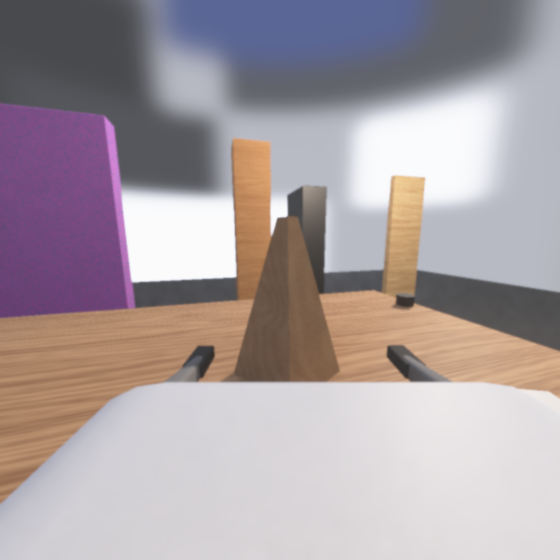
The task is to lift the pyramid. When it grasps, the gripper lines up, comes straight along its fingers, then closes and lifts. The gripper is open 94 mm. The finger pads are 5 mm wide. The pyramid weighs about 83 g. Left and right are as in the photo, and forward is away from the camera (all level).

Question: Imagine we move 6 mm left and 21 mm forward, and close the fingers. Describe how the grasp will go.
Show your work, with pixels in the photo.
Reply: Open fingertips: (215, 335) and (362, 335)
Their height above the table: 36 mm
Way in: clear.
The fingers overlap it by 11 mm from their tips.
They meet a corner or a slope.
That's too steep for friction to hold.
Answer: It slips out as the fingers close.
